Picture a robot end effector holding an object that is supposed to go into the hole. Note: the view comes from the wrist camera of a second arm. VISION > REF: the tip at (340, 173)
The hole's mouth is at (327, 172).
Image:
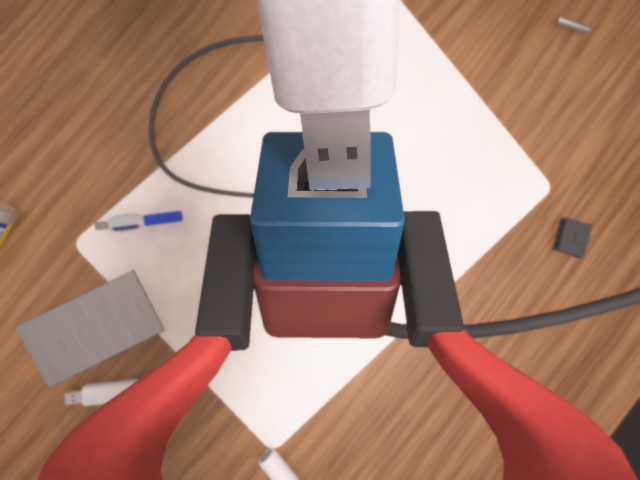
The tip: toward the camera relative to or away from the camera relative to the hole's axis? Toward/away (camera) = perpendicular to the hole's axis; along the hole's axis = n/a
Toward
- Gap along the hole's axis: 0.7 mm
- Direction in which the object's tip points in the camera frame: [0.09, 0.70, 0.71]
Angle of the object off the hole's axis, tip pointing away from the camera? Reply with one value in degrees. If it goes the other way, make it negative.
-6
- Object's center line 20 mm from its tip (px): (330, 19)
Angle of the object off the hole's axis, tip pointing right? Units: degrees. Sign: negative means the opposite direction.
5
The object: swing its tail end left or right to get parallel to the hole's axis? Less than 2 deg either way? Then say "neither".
Right
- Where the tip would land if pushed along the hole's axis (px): (340, 177)
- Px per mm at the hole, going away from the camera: 4.8
